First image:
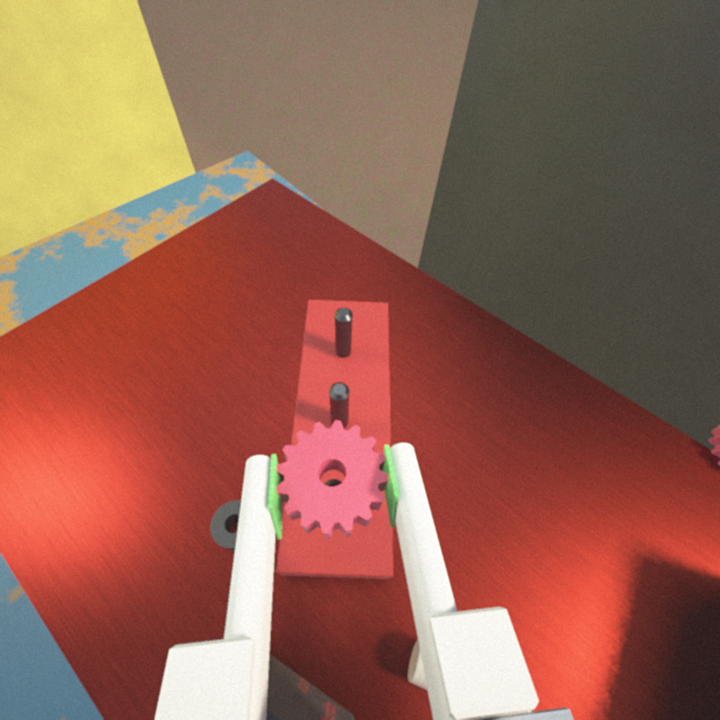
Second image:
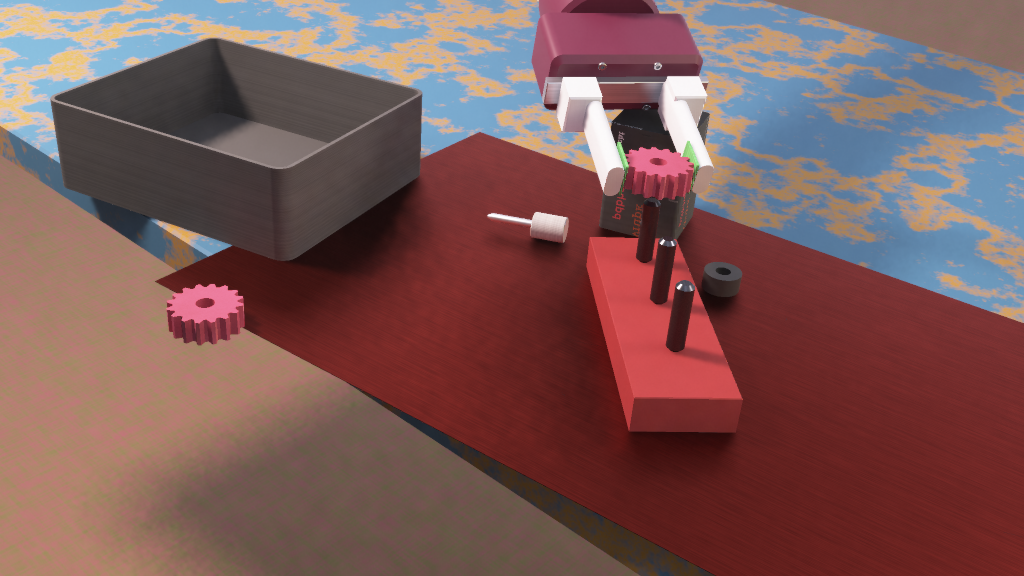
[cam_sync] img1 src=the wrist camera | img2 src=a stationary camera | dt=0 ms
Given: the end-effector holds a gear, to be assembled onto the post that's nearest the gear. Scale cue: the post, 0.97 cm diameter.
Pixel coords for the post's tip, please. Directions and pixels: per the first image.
(333, 489)
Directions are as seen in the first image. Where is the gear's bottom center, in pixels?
(333, 483)
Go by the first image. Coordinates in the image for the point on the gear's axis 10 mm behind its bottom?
(332, 475)
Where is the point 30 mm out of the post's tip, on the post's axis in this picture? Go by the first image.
(332, 466)
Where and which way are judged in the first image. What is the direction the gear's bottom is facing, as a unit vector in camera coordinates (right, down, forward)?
[-0.03, 0.51, 0.86]
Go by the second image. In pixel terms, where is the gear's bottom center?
(655, 184)
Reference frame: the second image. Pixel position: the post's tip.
(652, 199)
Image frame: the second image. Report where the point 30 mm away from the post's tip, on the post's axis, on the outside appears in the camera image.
(659, 150)
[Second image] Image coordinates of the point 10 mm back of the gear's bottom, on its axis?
(657, 167)
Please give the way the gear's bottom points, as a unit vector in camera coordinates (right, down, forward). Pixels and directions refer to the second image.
[-0.07, 0.86, 0.51]
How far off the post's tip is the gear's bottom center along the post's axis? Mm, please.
10 mm
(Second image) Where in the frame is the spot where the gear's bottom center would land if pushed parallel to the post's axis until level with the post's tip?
(652, 199)
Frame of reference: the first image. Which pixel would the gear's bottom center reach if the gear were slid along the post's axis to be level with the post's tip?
(333, 489)
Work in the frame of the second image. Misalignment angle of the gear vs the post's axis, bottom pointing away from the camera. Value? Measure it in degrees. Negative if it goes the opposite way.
0
